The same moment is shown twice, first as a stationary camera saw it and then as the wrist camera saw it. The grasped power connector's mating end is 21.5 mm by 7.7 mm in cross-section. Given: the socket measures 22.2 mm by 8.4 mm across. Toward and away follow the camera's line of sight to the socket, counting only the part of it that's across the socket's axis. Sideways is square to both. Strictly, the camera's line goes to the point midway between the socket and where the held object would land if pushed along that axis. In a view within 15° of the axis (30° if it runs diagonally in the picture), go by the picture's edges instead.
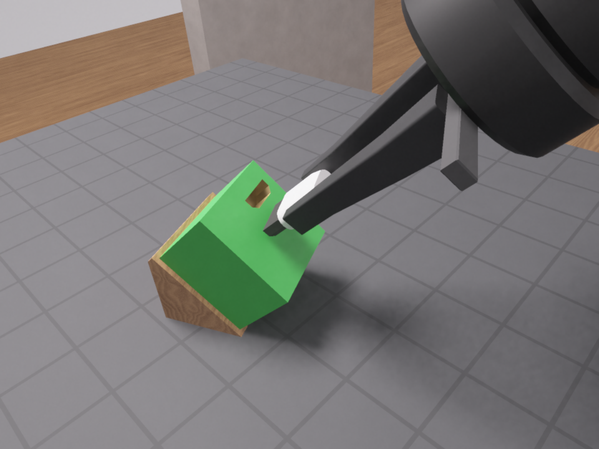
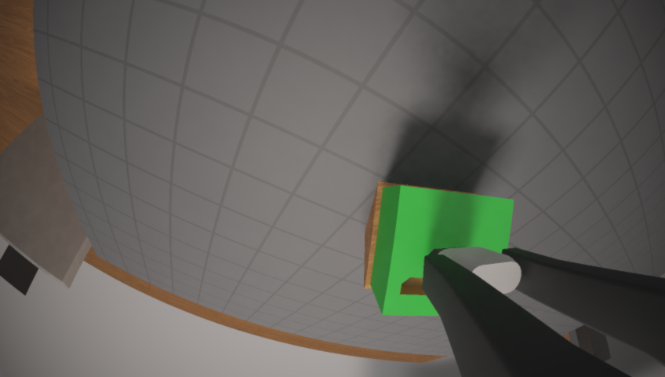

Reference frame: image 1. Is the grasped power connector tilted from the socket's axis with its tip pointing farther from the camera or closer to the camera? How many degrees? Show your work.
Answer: Tip at (274, 222)
10 mm back along its center line: (286, 213)
If it were straight, that would be at (285, 213)
The difference has a component of 0.2 px farther from the camera
At about 1.25 px/mm, that's 0.2 / 1.25 = 0.2 mm
Its back end leans asin(0.2 / 10) = 1° that way, so its tip points closer to the camera
Answer: closer, 1 degree
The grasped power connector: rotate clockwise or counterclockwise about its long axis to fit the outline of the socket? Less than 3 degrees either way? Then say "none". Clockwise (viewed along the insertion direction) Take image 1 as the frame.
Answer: clockwise
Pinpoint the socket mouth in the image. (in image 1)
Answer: (259, 194)
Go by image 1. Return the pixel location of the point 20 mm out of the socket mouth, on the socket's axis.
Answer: (281, 175)
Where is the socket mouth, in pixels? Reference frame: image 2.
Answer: (424, 286)
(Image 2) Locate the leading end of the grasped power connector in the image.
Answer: (448, 256)
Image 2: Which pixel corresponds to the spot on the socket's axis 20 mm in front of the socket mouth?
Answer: (440, 303)
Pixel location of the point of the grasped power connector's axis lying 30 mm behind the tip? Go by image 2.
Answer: (481, 272)
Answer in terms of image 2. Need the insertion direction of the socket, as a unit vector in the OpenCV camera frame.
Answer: [0.00, 0.01, 1.00]
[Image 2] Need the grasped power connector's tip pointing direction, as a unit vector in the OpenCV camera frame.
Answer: [0.01, 0.04, 1.00]
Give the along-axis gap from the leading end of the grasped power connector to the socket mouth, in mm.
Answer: 1.1 mm
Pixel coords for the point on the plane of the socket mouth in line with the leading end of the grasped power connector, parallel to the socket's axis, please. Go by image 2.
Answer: (447, 255)
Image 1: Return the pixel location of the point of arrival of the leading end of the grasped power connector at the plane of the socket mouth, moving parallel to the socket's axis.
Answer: (272, 223)
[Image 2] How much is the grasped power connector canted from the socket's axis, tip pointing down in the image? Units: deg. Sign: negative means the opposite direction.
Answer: 1
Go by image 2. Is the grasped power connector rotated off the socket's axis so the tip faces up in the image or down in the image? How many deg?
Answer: down, 1 degree
